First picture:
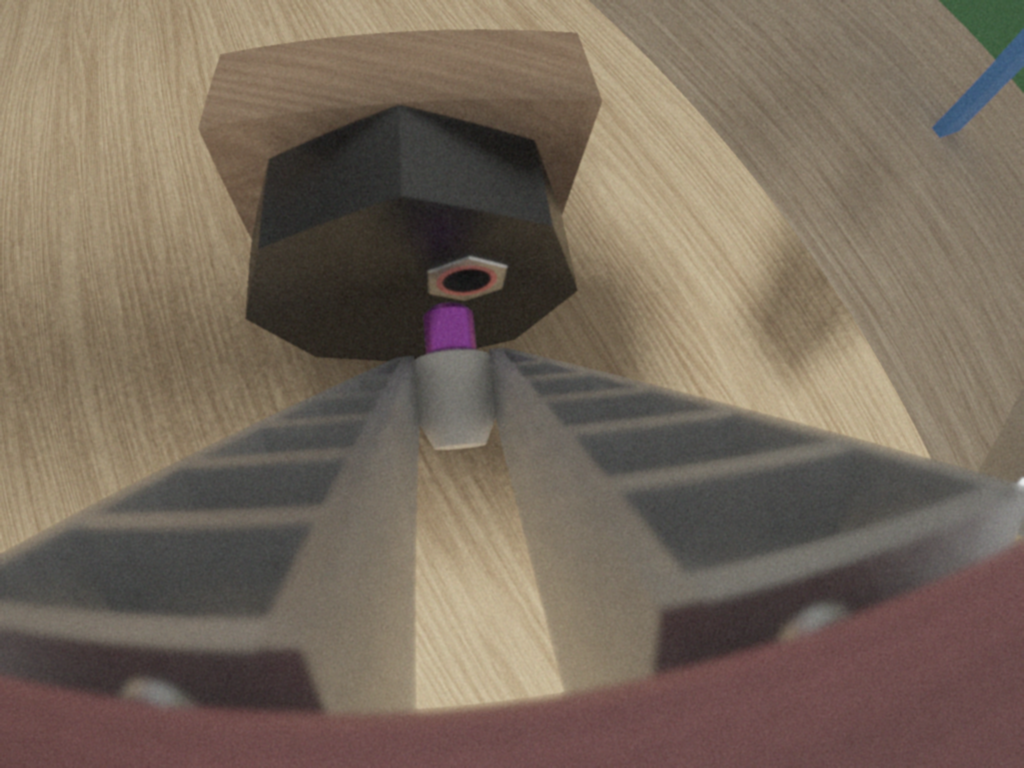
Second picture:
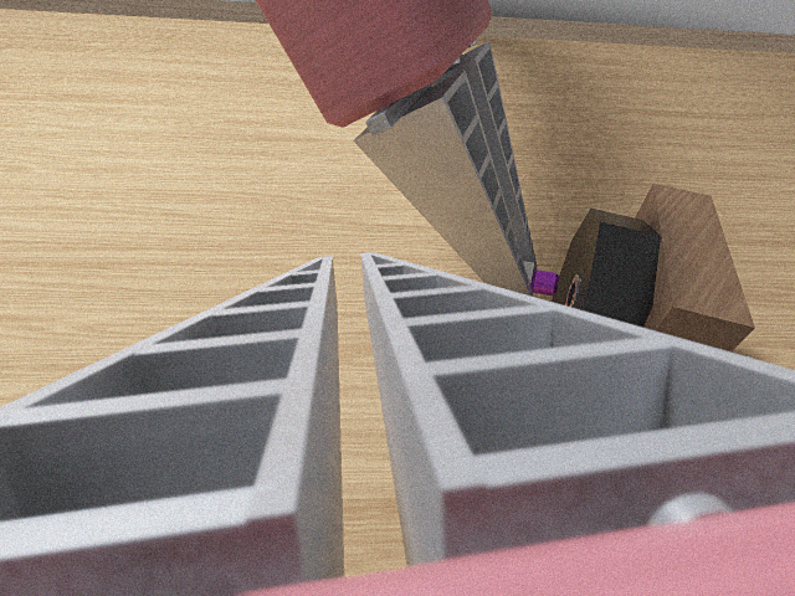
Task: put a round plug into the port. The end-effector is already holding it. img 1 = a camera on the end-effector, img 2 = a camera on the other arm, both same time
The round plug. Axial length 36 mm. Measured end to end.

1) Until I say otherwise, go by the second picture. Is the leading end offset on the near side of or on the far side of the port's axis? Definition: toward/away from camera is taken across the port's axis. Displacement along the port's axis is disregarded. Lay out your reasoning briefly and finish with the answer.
The second picture: leading end at (557, 285), port at (571, 294)
The first picture: leading end at (447, 308), port at (466, 281)
Let g be the gap along the axis, d the offset away from the second picture's camera, and s the offset downward in the second picture
s ≈ -3.0 mm
In the second picture it looks 8.0 mm out along the axis: 0.98 g + 0.18 d = 8.0
In the first picture it looks -5.9 mm across the axis (right is positive): -0.82 d + 0.57 s = -5.9
Solving: g = 7.2 mm, d = 5.1 mm
=> Far side
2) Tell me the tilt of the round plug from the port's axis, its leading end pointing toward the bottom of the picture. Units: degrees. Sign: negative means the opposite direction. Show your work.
Leading end at (557, 285)
10 mm back along its center line: (538, 281)
If it were straight, that would be at (539, 280)
The difference has a component of 1.6 px toward the bottom of the picture
At about 1.83 px/mm, that's 1.6 / 1.83 = 0.9 mm
Its tail end leans asin(0.9 / 10) = 5° that way, so its leading end points toward the top of the picture
=> -5
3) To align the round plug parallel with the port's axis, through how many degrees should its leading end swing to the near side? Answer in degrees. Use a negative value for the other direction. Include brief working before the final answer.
If it were straight, the round plug would be seen about 82° from end-on
It's seen about 87° from end-on
Its tail end leans 87 - 82 = 5° to the far side, so its leading end points to the near side
=> -5
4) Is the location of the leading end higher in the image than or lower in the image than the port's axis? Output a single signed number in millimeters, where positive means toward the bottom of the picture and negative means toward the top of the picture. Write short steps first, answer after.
Leading end at (557, 285), port at (571, 294)
Gap along the axis ≈ 7.2 mm
Pushed straight in, it lands at (571, 288)
Its miss has a component of 5.5 px toward the top of the picture
Scale that way ≈ 1.88 px/mm
Offset = 5.5 / 1.88 = 2.9 mm
=> -2.9
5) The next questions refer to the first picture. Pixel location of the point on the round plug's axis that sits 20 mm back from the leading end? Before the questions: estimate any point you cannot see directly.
(454, 382)
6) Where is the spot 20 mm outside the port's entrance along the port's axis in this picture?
(475, 349)
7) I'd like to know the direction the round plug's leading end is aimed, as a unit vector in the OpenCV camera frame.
[-0.11, -0.98, 0.18]
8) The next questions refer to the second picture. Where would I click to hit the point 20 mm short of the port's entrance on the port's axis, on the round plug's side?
(533, 284)
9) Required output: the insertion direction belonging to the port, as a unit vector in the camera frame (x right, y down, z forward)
[0.95, 0.26, -0.19]
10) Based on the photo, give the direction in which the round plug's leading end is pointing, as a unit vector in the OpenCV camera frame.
[0.94, 0.18, -0.28]
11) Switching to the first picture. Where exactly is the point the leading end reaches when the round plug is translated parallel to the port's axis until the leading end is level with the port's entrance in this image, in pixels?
(445, 284)
